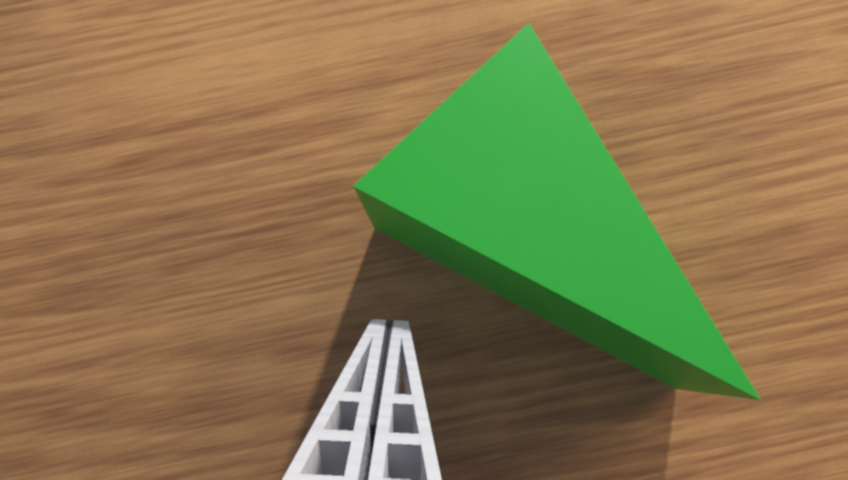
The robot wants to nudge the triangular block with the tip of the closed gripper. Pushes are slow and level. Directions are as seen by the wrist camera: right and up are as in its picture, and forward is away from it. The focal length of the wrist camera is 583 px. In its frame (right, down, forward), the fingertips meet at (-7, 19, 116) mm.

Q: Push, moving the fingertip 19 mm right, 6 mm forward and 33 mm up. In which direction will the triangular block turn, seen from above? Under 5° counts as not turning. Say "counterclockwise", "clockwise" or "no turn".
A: clockwise

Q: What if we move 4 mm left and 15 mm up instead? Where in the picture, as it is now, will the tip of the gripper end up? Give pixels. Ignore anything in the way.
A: (371, 257)

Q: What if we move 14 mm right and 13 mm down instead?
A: (460, 397)
